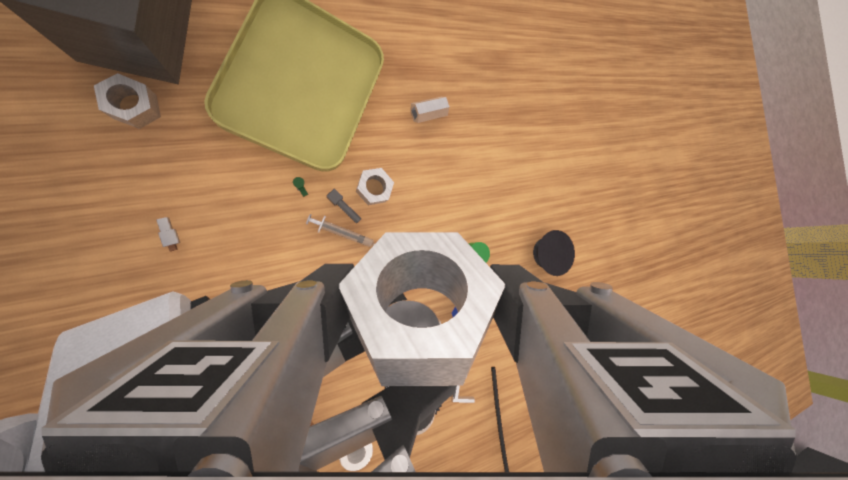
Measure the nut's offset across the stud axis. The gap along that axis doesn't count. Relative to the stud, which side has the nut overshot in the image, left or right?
Right
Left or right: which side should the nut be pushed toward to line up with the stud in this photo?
left
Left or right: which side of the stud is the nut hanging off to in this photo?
right
